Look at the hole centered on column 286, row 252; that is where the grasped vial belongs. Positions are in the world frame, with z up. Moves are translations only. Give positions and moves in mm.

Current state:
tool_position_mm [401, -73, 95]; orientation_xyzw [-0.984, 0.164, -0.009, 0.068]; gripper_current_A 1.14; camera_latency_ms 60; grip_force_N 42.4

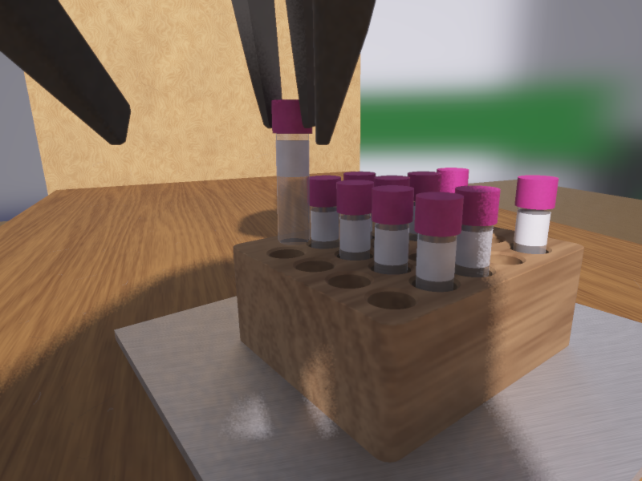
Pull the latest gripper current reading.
1.14 A
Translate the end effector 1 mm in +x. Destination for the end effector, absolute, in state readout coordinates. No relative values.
[402, -73, 95]
